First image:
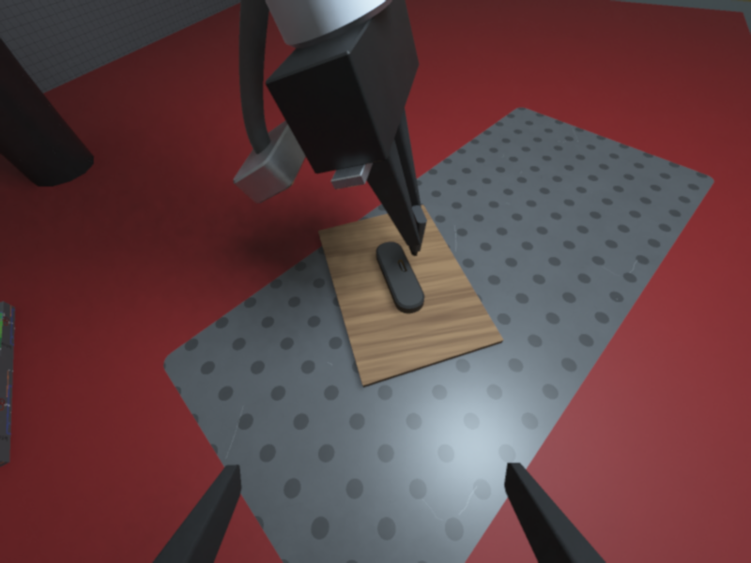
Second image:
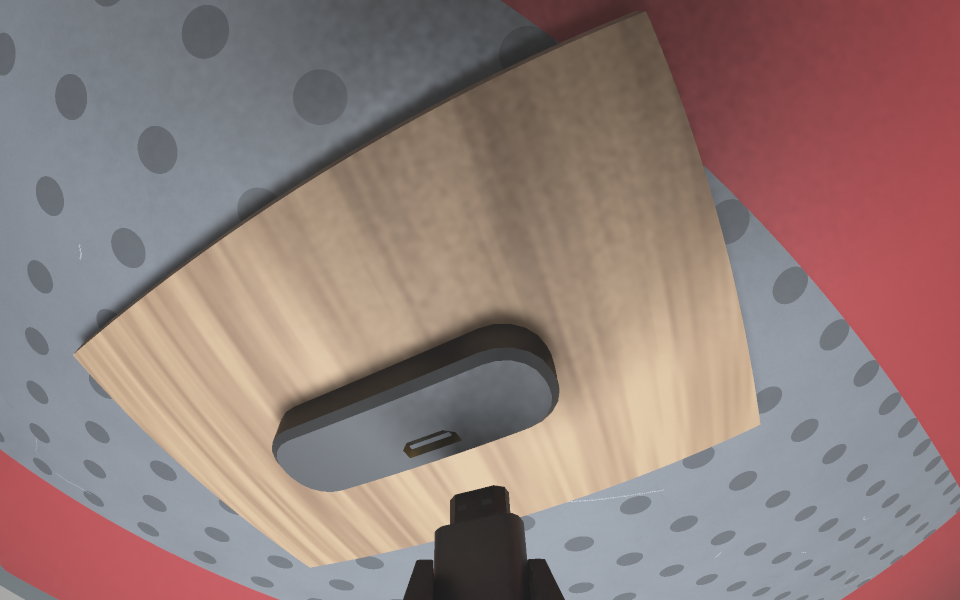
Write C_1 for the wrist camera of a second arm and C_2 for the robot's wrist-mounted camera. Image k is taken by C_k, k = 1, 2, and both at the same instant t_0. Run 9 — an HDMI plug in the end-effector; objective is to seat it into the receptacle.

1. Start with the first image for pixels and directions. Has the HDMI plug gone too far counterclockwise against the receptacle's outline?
No

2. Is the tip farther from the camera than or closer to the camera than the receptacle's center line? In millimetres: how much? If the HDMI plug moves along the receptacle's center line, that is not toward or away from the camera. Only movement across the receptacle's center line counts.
10.7 mm farther

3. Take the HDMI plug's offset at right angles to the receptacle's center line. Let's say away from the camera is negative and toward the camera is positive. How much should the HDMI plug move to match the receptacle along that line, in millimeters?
+10.7 mm

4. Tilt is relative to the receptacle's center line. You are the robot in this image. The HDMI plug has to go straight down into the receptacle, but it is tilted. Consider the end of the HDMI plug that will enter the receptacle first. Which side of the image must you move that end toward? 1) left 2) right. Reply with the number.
2

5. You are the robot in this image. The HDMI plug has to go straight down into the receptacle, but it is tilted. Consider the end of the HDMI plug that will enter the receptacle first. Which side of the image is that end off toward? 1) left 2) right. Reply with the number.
1
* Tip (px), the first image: (412, 250)
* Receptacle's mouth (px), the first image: (402, 265)
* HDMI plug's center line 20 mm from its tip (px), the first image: (415, 235)
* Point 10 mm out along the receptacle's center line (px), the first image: (402, 258)
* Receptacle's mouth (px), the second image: (429, 443)
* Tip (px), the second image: (477, 493)
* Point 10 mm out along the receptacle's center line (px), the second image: (427, 475)
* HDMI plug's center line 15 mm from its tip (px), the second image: (479, 549)
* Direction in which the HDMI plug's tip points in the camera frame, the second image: [-0.03, -0.58, 0.81]
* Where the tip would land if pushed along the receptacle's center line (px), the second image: (477, 463)
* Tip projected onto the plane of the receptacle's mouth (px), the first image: (411, 257)

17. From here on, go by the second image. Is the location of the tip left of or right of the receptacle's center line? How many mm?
11.7 mm right

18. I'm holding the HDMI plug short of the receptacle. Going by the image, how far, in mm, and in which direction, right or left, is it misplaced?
11.7 mm, right
